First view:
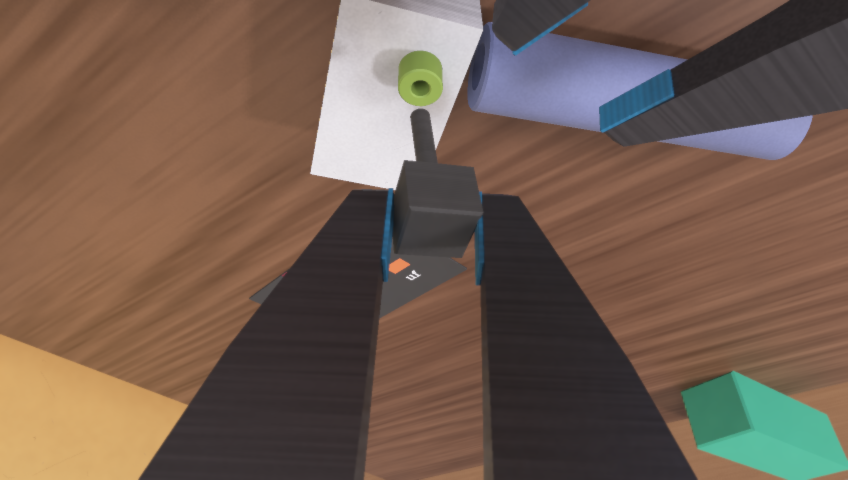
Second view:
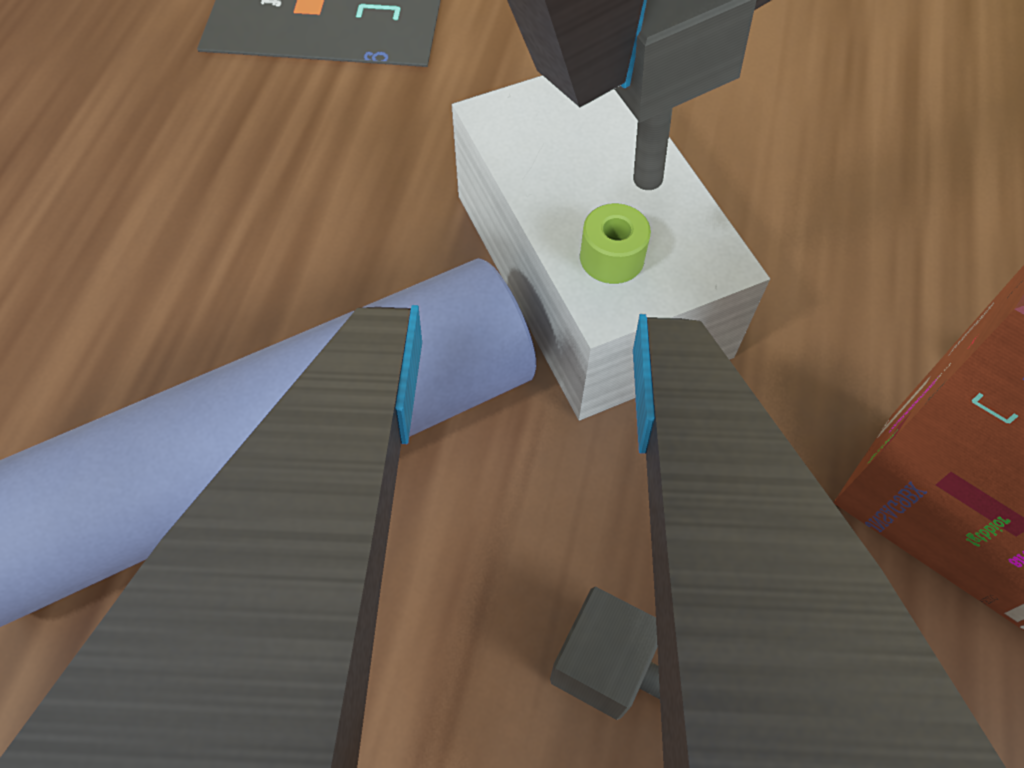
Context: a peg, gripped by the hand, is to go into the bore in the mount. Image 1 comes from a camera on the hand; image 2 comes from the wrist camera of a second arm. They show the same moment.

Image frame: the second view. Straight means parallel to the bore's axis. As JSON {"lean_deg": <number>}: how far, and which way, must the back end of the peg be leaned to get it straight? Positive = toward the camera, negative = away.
{"lean_deg": -4}
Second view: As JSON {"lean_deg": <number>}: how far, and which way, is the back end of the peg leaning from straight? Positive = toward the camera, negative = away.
{"lean_deg": 4}
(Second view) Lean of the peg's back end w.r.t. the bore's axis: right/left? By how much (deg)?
left, 4°
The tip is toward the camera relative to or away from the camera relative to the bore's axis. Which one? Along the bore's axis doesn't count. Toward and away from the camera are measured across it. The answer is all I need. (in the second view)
toward
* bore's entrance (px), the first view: (420, 89)
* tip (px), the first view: (419, 115)
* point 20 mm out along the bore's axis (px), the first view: (420, 147)
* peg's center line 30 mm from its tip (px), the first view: (435, 222)
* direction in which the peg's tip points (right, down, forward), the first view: [-0.10, -0.78, 0.61]
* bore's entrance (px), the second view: (617, 227)
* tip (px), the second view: (648, 179)
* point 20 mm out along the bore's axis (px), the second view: (633, 134)
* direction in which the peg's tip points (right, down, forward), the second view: [0.08, 0.43, 0.90]
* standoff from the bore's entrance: 14.4 mm
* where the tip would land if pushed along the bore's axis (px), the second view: (634, 243)
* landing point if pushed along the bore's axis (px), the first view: (420, 75)
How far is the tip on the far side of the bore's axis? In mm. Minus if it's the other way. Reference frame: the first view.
-3.9
